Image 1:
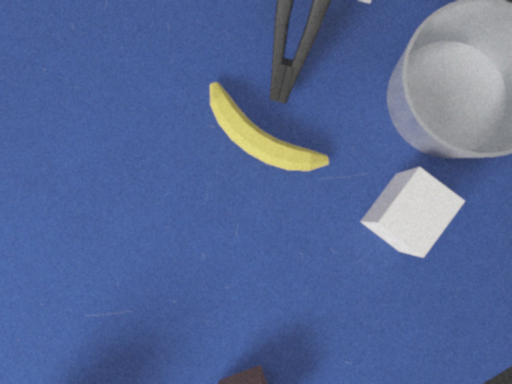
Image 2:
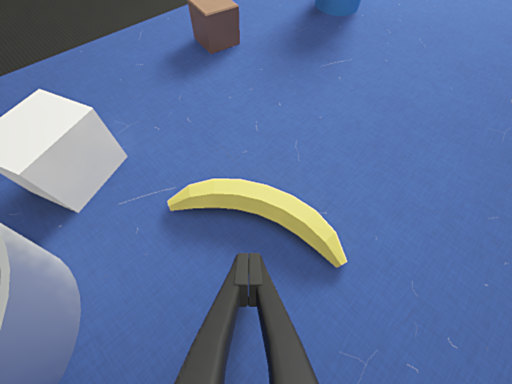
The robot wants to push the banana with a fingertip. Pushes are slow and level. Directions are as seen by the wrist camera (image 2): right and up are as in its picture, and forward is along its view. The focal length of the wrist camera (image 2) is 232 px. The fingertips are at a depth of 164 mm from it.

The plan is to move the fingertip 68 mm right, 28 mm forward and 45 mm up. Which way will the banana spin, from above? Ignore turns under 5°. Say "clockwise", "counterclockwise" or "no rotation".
counterclockwise
